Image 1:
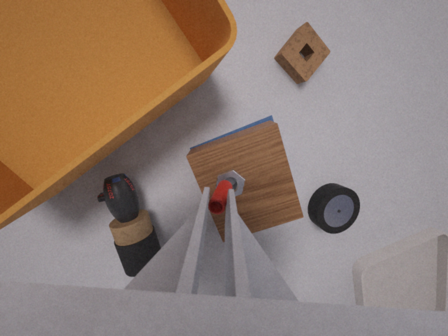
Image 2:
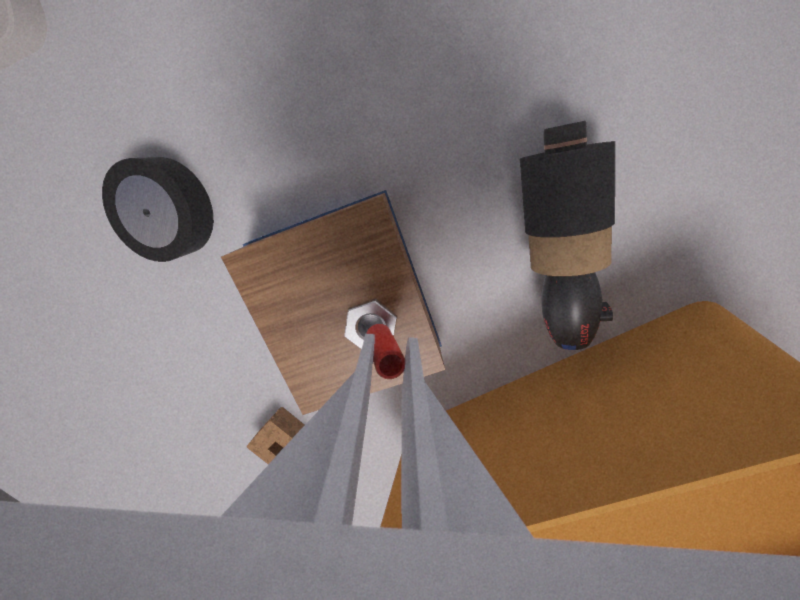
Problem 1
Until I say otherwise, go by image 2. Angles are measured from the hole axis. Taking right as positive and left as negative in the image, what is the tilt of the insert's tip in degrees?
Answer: -10°
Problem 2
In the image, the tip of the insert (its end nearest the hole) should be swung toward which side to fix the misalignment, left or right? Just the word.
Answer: right
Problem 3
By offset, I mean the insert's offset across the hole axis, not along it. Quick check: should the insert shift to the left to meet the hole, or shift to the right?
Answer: It should shift to the left.
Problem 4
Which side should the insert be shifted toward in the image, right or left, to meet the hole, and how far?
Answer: Left, 3.7 mm
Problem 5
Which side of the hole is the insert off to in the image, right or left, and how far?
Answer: Right, 3.7 mm
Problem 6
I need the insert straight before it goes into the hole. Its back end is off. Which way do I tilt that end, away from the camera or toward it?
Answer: Away from the camera.
